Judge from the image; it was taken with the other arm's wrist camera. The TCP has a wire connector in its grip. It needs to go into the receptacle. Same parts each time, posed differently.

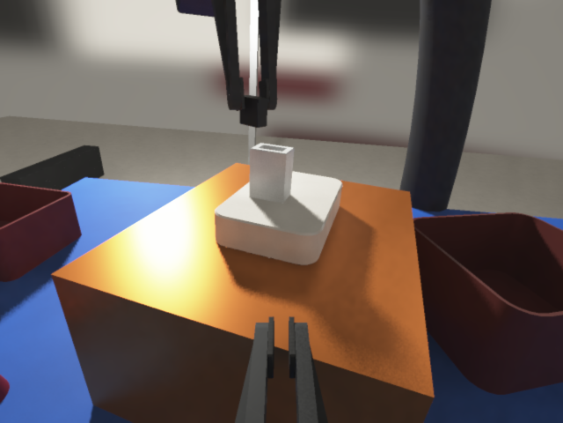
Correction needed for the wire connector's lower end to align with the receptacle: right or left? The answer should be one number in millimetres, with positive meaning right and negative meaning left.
12.1
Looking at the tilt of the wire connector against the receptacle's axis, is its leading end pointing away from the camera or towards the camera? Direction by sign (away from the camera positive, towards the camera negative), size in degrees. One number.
0.0
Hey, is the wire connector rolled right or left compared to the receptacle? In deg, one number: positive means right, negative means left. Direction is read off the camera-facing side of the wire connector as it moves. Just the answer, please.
-21.6
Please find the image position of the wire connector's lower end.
[253, 125]
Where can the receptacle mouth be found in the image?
[272, 148]
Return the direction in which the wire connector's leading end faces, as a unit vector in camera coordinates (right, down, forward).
[-0.06, 0.90, 0.44]
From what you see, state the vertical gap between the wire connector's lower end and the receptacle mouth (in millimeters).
11.9 mm

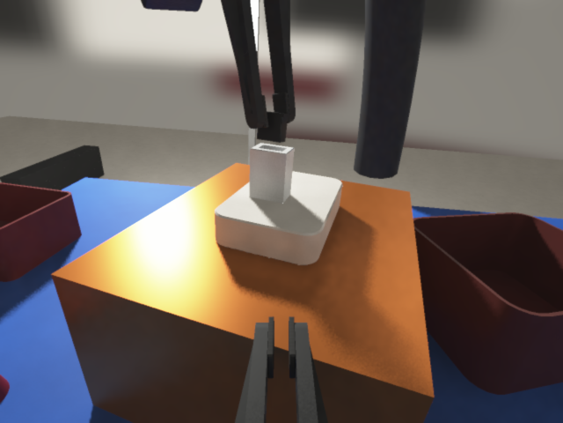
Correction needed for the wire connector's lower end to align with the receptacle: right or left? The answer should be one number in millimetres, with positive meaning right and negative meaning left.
1.2
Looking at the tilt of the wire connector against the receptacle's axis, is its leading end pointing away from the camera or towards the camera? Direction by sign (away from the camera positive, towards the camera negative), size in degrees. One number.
-7.2
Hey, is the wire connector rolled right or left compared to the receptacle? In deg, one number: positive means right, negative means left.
-5.4
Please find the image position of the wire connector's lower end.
[271, 140]
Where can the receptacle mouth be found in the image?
[272, 148]
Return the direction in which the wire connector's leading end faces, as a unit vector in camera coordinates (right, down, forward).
[-0.10, 0.94, 0.32]
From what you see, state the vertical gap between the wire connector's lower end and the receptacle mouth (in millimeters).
5.4 mm

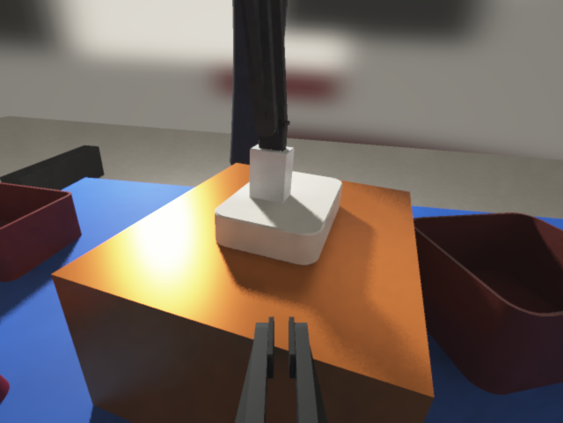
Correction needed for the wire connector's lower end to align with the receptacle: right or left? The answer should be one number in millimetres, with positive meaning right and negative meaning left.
0.1
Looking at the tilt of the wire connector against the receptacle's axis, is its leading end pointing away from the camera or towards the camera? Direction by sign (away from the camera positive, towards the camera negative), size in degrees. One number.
-0.1
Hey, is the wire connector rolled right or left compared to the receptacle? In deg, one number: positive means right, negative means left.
0.0
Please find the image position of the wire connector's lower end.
[272, 147]
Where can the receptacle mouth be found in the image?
[272, 148]
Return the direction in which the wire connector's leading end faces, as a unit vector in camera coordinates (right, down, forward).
[-0.06, 0.90, 0.44]
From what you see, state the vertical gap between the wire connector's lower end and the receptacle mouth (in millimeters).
0.4 mm
